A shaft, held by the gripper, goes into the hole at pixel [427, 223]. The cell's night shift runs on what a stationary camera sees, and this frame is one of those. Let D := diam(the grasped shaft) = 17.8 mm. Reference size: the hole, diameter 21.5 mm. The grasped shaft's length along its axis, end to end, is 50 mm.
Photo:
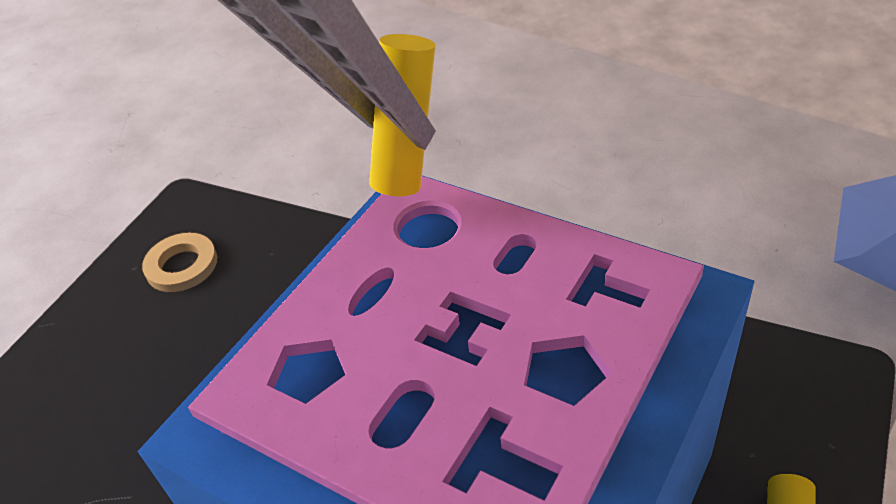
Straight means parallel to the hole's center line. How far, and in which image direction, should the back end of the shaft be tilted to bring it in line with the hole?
14° to the left

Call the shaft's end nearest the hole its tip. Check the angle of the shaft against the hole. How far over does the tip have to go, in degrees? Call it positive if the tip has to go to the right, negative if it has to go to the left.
+14°

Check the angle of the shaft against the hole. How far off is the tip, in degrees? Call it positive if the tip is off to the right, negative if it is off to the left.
-14°

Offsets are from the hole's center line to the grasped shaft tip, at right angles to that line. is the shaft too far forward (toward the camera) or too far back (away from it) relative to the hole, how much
too far back, 8.9 mm

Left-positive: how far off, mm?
8.7 mm

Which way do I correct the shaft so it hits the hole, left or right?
right

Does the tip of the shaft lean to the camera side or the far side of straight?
It leans to the camera side, by 14°.

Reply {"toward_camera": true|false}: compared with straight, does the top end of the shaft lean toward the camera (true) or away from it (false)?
{"toward_camera": false}

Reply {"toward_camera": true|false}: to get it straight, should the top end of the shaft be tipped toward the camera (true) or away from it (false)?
{"toward_camera": true}
